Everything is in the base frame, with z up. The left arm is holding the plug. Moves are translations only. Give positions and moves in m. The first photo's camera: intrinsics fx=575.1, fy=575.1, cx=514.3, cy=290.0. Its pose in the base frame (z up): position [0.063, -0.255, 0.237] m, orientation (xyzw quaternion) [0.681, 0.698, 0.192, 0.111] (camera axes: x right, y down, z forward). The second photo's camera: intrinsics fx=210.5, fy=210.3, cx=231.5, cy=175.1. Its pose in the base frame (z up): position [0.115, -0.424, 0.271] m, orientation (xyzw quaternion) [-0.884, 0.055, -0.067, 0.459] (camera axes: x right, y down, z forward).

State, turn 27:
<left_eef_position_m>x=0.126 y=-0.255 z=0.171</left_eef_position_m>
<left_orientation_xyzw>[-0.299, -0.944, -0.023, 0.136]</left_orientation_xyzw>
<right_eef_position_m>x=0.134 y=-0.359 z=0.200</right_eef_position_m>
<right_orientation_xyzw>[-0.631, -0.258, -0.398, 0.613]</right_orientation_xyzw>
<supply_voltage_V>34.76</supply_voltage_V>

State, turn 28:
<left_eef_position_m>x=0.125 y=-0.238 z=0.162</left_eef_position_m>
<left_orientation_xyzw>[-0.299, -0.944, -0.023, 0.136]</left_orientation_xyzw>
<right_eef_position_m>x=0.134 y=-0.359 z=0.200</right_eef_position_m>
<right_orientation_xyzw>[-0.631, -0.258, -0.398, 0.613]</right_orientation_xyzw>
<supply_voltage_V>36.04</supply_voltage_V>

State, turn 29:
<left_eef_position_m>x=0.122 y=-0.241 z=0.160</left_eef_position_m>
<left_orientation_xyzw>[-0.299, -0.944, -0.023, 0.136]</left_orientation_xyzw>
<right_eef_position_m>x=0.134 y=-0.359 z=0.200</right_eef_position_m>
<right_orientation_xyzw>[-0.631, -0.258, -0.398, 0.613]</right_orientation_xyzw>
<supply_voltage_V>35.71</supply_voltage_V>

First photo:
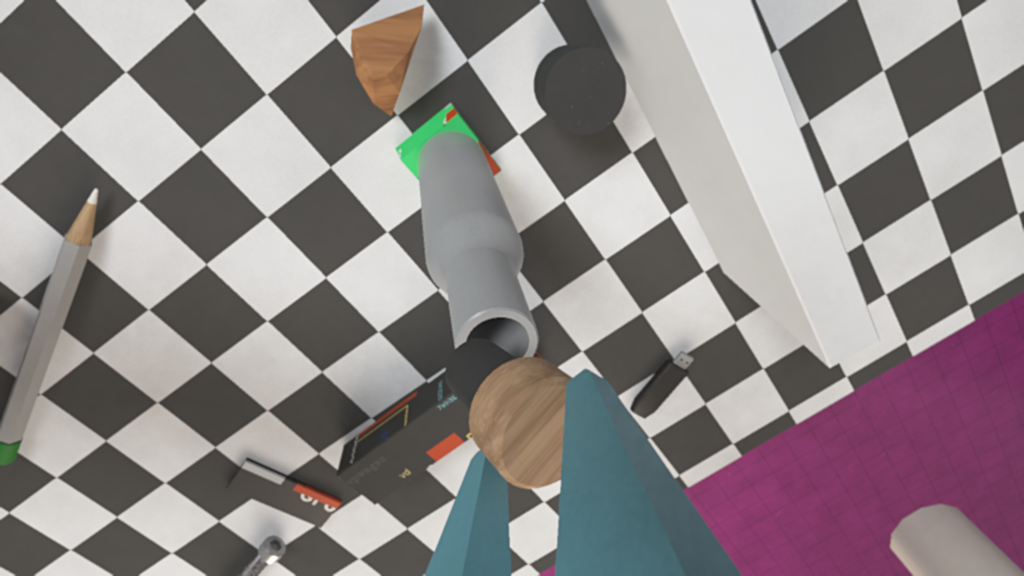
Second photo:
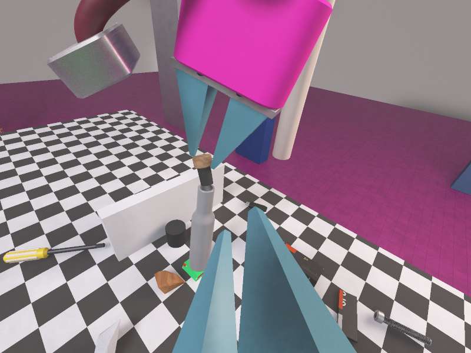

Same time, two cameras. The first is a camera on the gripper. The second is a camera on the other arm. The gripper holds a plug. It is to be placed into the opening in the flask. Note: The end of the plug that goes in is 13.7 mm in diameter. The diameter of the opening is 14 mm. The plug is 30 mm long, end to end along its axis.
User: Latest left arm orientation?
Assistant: [-0.299, -0.944, -0.023, 0.136]
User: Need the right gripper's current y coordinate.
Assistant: -0.359
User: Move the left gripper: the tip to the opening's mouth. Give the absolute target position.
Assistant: x=0.121 y=-0.236 z=0.151
